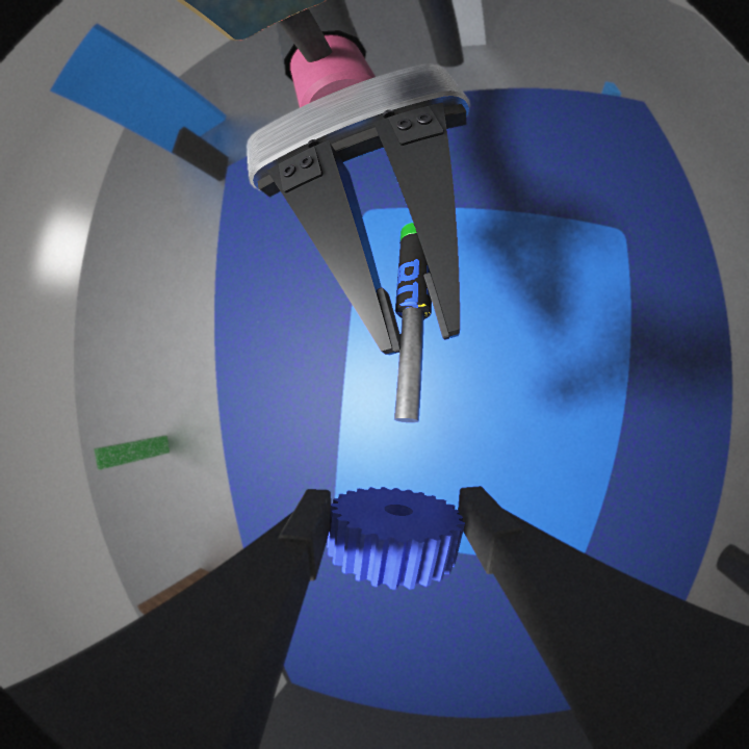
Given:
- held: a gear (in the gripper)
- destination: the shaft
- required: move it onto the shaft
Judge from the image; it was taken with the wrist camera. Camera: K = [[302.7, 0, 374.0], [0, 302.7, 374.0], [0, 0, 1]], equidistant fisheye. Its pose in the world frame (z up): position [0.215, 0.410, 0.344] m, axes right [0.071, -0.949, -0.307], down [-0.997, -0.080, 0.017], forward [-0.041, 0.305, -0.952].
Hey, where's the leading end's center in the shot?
[398, 509]
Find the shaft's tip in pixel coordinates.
[406, 420]
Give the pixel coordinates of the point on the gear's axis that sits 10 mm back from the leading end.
[394, 537]
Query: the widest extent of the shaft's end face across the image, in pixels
25
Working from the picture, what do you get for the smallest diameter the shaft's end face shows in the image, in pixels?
4
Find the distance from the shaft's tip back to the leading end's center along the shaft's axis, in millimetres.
28
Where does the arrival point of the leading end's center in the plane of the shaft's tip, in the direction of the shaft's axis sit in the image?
[406, 420]
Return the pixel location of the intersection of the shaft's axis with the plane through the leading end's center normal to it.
[398, 509]
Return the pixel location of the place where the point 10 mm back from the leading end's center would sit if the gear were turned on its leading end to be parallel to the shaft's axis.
[395, 541]
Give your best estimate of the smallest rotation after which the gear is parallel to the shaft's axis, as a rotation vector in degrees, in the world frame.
[1, 16, 6]
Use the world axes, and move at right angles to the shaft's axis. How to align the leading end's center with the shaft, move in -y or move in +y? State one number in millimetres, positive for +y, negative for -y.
0
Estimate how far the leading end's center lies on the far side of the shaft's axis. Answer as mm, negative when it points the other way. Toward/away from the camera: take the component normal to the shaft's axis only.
0
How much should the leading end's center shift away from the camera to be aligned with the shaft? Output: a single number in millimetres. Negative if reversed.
0
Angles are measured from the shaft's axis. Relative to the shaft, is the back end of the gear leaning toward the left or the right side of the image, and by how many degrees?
Toward the left side, 3 degrees
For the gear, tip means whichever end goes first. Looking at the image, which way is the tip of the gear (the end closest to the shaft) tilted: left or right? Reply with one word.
right
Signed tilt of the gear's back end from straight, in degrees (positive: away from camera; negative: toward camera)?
+17°
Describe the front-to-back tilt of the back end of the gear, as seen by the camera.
Leaning away from the camera
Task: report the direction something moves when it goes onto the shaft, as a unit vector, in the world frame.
[0.93, 0.08, -0.35]
